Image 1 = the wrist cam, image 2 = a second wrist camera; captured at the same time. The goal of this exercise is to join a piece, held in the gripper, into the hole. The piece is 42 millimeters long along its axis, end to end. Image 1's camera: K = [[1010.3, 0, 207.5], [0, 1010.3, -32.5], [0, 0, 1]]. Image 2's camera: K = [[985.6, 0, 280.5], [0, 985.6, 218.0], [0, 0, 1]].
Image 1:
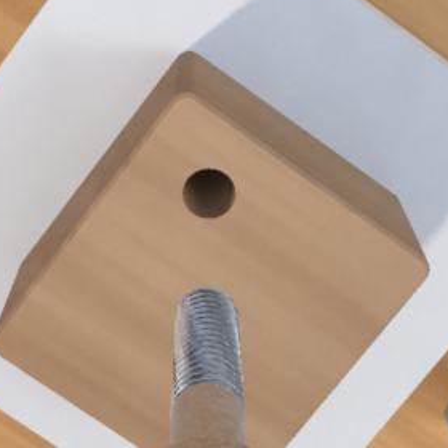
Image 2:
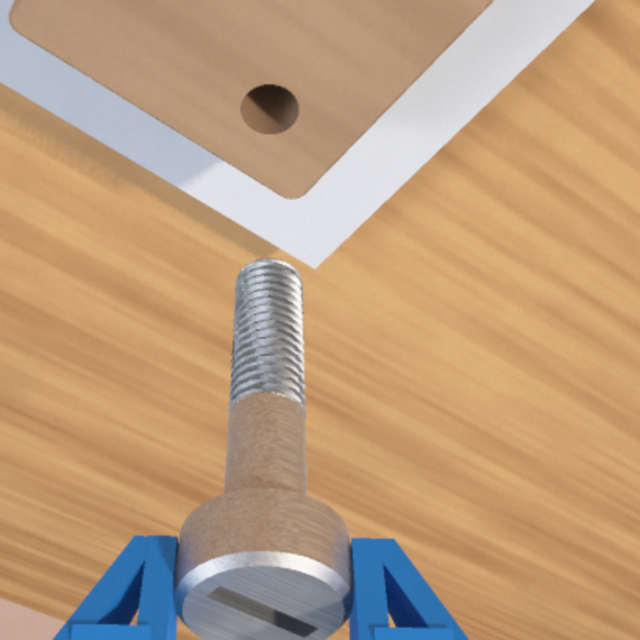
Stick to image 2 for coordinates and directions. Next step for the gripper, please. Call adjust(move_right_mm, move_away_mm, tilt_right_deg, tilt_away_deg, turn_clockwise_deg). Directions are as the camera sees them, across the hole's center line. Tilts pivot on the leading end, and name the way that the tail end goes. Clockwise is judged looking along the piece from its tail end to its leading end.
adjust(-0.3, 0.0, 0, 0, 0)

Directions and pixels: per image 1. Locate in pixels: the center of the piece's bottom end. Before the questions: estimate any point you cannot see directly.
(207, 314)

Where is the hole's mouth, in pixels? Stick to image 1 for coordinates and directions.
(209, 193)

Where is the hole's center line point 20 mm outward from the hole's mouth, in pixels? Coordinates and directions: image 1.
(209, 248)

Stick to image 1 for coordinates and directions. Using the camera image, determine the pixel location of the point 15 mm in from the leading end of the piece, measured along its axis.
(207, 383)

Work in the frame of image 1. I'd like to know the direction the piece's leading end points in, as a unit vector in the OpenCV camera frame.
[0.00, -0.18, 0.98]

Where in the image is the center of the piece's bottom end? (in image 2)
(269, 281)

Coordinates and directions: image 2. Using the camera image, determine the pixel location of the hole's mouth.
(269, 109)

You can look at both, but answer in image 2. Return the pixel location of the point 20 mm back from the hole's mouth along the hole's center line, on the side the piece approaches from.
(268, 188)

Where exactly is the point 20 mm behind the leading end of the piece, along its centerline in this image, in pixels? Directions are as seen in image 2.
(266, 411)

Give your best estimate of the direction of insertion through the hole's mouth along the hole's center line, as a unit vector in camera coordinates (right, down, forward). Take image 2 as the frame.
[0.00, -0.61, 0.79]

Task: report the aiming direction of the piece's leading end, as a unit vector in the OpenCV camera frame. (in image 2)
[0.00, -0.61, 0.79]

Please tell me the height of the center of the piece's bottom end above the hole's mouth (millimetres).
38.6

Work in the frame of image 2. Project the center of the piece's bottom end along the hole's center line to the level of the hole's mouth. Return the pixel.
(271, 109)

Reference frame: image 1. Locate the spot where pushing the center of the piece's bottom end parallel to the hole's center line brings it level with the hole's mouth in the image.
(207, 193)

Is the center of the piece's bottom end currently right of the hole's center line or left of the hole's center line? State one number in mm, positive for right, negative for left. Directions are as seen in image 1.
-0.3

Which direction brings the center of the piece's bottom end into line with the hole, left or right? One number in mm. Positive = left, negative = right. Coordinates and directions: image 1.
-0.3
